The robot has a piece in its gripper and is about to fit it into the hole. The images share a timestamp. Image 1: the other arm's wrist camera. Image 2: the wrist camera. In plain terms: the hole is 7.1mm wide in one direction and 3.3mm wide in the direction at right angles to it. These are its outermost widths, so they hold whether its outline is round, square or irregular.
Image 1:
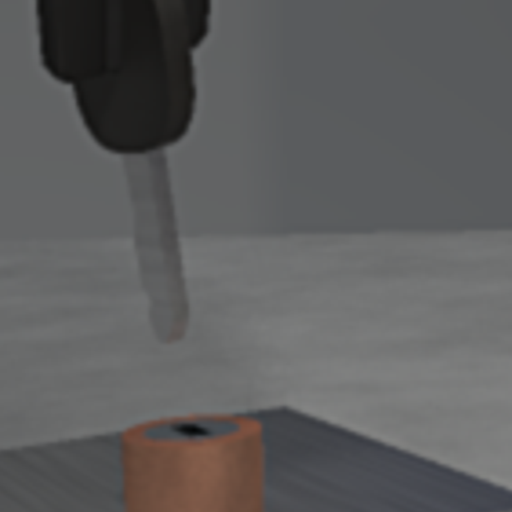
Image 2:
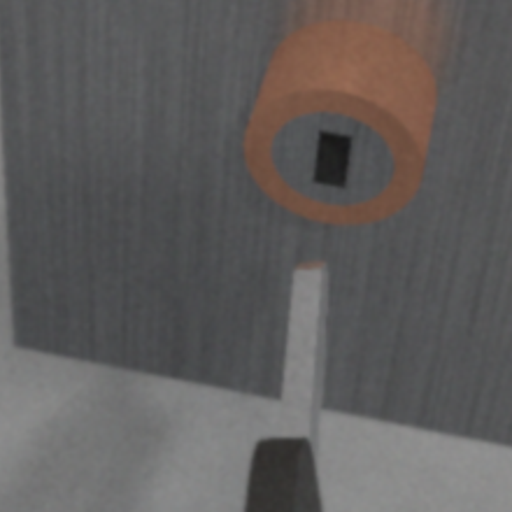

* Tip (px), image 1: (171, 340)
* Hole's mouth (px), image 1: (191, 430)
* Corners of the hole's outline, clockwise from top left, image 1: (168, 427), (192, 423), (214, 433), (189, 437)
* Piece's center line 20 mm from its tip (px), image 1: (145, 176)
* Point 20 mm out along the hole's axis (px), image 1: (184, 266)
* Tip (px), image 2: (313, 269)
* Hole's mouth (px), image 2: (332, 159)
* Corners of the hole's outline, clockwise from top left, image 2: (319, 130), (352, 136), (345, 188), (313, 182)
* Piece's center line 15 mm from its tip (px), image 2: (302, 399)
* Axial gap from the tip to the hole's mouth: 1.07 cm
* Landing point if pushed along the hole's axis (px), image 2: (334, 189)
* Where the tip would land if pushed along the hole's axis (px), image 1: (174, 425)

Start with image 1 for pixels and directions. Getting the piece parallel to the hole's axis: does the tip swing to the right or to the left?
Left

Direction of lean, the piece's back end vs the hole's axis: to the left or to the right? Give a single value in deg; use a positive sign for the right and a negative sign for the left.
-6

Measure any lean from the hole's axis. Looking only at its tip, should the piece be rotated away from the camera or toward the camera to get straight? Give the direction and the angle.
Toward the camera, 4°

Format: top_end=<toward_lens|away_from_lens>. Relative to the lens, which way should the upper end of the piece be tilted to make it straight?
top_end=away_from_lens

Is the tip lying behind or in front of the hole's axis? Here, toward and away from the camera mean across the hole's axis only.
Behind

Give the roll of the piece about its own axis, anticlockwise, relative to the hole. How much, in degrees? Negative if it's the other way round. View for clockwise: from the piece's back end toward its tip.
11
